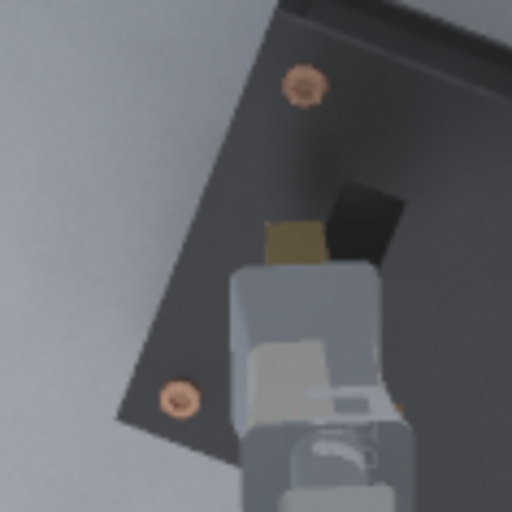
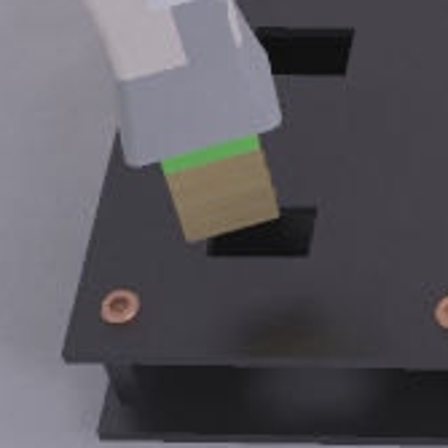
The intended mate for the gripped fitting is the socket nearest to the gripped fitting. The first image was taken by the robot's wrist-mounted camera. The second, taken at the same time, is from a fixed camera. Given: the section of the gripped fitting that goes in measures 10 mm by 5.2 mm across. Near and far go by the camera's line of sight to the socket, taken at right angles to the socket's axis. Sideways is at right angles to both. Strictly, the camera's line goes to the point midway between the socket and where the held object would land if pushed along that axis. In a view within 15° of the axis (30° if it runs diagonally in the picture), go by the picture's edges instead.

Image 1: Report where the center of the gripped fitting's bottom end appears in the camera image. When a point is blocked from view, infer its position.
[294, 268]

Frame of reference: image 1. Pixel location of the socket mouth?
[356, 239]

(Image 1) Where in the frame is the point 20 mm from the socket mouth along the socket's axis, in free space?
[337, 329]

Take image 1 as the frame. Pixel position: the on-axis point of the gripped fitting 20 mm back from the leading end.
[308, 371]

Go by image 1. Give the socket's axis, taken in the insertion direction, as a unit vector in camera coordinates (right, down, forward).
[0.09, -0.26, 0.96]

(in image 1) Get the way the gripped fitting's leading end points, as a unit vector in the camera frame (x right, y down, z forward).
[-0.09, -0.28, 0.96]

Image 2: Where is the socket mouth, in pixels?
[261, 231]

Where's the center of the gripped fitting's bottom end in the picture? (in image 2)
[230, 214]

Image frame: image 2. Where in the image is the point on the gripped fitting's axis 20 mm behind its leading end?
[188, 81]

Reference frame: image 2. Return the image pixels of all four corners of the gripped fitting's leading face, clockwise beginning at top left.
[183, 210], [271, 186], [278, 217], [189, 242]

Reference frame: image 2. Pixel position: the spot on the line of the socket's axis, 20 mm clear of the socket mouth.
[222, 127]

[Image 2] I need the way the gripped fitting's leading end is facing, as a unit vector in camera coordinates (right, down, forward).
[0.09, 0.78, 0.63]

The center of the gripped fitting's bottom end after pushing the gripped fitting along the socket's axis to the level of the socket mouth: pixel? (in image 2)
[253, 272]

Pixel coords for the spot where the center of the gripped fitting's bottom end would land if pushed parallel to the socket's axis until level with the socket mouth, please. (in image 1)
[307, 220]

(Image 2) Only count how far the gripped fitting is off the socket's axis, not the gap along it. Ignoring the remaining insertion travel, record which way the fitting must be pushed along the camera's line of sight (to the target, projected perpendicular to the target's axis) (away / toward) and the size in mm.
Away, 4.7 mm

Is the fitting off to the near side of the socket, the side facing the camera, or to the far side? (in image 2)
near

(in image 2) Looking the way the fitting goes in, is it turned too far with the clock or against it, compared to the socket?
Against it

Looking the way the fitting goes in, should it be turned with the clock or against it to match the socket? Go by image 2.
With it

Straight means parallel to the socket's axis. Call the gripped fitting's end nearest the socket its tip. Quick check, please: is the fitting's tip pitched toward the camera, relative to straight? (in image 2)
Yes

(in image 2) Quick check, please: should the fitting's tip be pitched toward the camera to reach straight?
No

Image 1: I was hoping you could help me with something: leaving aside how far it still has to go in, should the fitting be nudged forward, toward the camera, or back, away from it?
back

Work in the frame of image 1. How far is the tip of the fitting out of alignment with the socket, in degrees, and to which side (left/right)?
10 degrees, left

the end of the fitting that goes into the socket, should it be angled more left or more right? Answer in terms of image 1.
right
